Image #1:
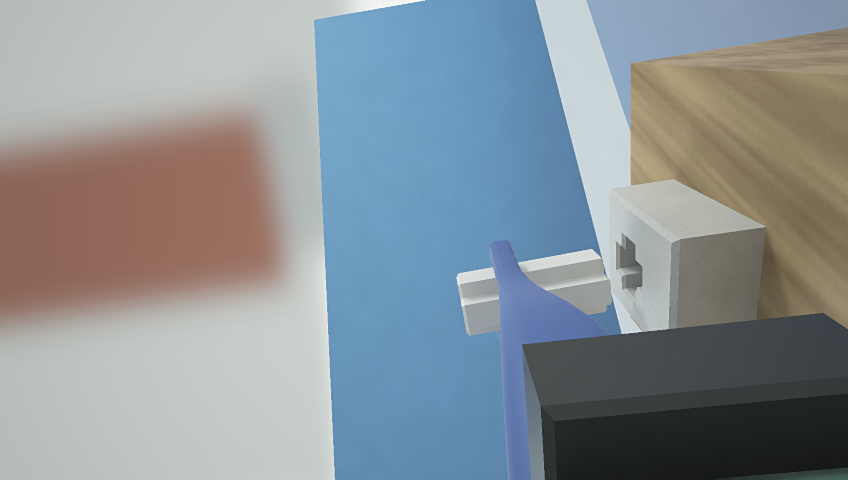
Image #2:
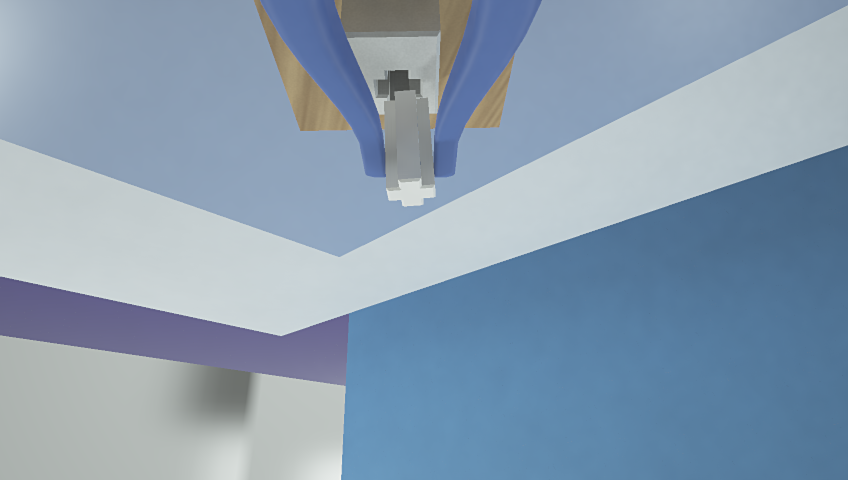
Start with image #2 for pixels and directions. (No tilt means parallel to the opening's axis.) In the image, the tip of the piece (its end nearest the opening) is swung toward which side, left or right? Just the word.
left
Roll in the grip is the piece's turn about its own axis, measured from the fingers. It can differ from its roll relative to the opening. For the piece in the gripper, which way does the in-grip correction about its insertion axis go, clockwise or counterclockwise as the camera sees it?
clockwise
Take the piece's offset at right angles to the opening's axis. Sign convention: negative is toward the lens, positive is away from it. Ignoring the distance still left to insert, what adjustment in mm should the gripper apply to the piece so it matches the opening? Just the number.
-1.0
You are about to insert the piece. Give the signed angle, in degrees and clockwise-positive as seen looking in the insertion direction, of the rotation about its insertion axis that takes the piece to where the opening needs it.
+2.9°
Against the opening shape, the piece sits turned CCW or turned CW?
CCW
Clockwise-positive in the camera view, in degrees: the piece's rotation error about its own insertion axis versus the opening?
-2.9°
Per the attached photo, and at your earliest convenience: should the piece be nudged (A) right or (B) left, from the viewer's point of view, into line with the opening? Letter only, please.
B
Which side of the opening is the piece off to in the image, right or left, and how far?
Right, 2.7 mm
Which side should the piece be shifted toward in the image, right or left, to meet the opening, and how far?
Left, 2.7 mm
